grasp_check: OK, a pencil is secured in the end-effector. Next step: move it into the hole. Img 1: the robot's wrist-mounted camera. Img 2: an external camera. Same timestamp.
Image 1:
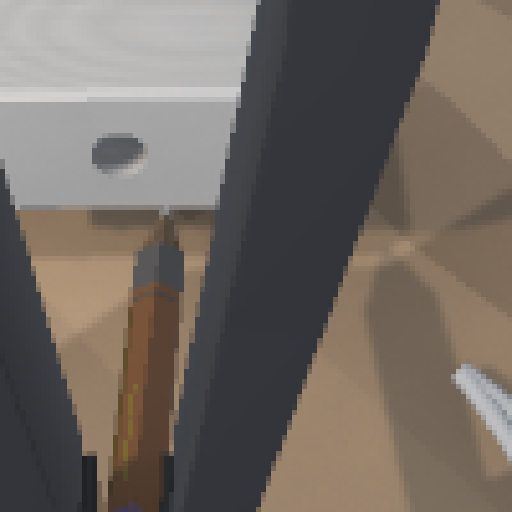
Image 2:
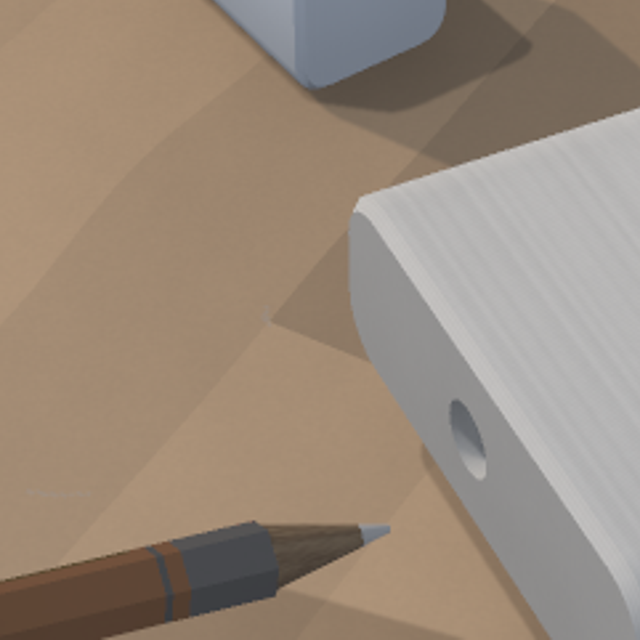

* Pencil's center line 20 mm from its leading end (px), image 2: (193, 575)
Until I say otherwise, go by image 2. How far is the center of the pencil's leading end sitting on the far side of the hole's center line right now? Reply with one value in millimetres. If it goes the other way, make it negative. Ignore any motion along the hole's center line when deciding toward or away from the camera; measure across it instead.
-4.3
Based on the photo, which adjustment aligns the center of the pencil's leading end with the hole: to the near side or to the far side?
Far side
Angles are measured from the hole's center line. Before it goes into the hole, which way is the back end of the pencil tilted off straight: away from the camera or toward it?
The back end is tilted 3° toward the camera.
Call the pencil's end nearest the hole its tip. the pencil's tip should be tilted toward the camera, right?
yes
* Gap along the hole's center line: 11.9 mm
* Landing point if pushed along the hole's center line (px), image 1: (167, 156)
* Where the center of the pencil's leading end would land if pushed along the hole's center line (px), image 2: (499, 489)
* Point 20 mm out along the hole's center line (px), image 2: (282, 504)
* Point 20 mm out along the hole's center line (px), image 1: (114, 246)
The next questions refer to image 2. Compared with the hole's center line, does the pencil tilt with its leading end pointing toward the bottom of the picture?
Yes
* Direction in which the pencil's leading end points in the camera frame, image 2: [0.92, -0.17, 0.35]
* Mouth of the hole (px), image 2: (467, 439)
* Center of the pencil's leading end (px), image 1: (166, 208)
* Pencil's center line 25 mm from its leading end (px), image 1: (154, 319)
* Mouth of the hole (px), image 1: (119, 156)
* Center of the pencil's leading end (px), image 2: (389, 528)
